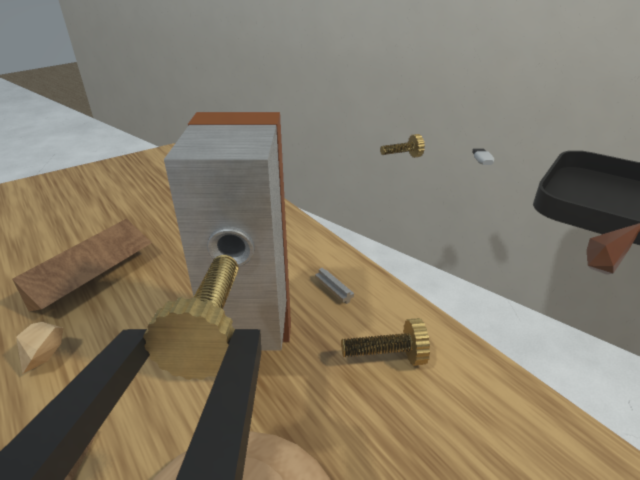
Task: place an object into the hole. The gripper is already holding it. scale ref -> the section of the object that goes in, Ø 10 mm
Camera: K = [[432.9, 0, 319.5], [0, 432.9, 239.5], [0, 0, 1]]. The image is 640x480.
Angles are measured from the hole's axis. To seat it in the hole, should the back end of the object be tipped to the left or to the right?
right
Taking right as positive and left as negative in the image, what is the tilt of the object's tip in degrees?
4.8°
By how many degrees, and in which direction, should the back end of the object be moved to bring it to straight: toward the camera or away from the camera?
5.1°, away from the camera
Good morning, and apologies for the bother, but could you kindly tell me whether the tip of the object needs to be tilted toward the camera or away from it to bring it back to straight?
Toward
